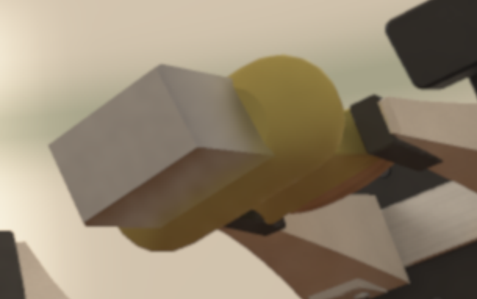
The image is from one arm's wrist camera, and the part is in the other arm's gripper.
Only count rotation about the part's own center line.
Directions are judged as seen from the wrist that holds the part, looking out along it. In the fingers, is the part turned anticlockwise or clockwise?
clockwise
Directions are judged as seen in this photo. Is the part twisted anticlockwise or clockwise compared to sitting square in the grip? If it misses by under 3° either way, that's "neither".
anticlockwise
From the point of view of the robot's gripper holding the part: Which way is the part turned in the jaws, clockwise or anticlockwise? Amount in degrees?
7° clockwise
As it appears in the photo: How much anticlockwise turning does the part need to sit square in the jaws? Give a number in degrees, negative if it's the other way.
-7
